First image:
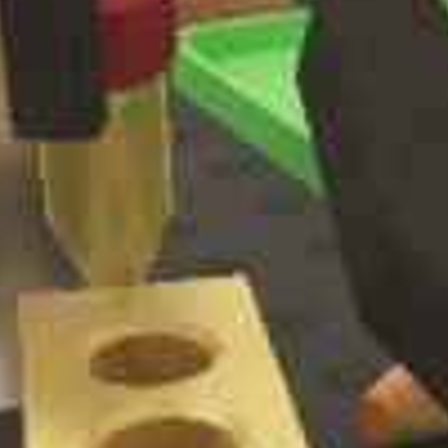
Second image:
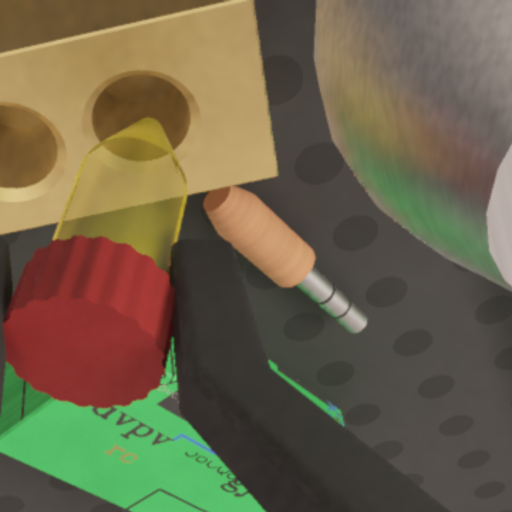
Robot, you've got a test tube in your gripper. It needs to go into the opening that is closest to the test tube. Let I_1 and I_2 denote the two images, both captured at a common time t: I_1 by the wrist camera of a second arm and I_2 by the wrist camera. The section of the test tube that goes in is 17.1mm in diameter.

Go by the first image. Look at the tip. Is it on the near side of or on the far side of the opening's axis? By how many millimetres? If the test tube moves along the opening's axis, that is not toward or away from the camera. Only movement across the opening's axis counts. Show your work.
The first image: tip at (117, 298), opening at (148, 351)
The second image: tip at (149, 128), opening at (141, 125)
Let g be the gap along the axis, d the offset away from the first image's camera, and s the offset to the right in the first image
s ≈ -3.9 mm
In the first image it looks 7.6 mm out along the axis: 0.89 g + 0.46 d = 7.6
In the second image it looks 1.3 mm across the axis (right is positive): 0.99 d + 0.11 s = 1.3
Solving: g = 7.6 mm, d = 1.7 mm
=> 1.7 mm to the far side
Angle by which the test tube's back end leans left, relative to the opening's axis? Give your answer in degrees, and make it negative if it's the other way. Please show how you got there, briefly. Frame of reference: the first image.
Tip at (117, 298)
20 mm back along its center line: (107, 182)
If it were straight, that would be at (109, 167)
The difference has a component of 2.4 px left
At about 7.33 px/mm, that's 2.4 / 7.33 = 0.3 mm
Its back end leans asin(0.3 / 20) = 1° that way, so its tip points right
=> 1
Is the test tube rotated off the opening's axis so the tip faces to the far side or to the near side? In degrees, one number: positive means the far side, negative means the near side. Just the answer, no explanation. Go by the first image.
13
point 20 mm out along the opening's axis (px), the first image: (141, 222)
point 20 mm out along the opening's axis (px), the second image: (147, 193)
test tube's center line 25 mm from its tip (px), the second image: (121, 224)
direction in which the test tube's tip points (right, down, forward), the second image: [0.13, -0.74, 0.66]
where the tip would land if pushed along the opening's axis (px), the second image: (147, 104)
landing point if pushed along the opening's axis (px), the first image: (121, 347)
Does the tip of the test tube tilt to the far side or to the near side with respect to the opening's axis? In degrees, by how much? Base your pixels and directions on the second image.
0 degrees
